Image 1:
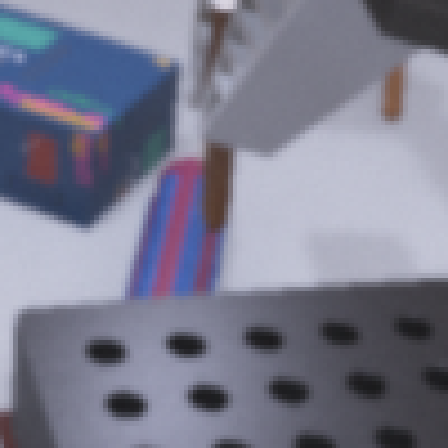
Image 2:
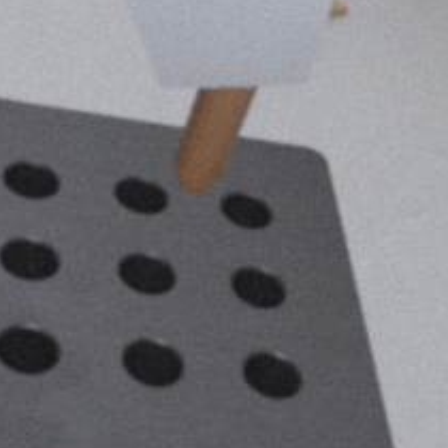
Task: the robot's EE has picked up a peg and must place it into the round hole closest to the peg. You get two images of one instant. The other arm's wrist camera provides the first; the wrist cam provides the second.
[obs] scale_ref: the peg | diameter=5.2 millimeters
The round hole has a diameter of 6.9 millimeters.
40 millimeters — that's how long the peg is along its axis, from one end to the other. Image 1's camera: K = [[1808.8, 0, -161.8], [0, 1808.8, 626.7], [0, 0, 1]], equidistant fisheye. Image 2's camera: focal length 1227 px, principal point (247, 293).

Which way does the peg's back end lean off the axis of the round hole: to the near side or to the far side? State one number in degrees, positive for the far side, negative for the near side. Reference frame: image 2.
-4.2
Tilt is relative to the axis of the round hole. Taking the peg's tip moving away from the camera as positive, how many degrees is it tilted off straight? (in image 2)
4.2°
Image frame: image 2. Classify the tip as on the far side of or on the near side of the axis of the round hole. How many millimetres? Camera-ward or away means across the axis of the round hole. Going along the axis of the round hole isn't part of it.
Far side, 1 mm
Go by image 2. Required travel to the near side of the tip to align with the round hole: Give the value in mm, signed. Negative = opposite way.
+1
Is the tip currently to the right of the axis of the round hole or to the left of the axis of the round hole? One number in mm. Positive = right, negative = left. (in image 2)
-2
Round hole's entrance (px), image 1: (186, 345)
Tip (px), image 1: (214, 229)
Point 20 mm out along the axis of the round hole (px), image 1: (197, 250)
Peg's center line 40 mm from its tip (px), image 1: (228, 3)
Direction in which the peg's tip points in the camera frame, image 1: [0.05, 0.74, 0.67]
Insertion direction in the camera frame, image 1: [0.03, 0.68, 0.73]
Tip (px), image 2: (190, 184)
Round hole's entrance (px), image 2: (153, 362)
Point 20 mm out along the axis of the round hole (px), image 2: (196, 234)
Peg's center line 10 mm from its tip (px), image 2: (218, 111)
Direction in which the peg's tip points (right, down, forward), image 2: [-0.30, 0.62, 0.72]
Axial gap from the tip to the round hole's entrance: 25 mm
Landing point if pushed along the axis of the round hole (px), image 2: (137, 349)
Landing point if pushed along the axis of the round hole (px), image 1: (198, 350)
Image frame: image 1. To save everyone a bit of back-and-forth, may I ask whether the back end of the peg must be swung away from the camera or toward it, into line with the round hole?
Toward
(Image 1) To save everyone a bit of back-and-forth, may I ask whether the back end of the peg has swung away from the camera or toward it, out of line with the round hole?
Away
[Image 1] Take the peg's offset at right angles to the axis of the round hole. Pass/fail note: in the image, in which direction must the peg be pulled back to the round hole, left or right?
Left
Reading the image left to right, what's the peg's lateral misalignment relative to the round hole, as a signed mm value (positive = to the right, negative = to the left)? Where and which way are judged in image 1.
+2 mm
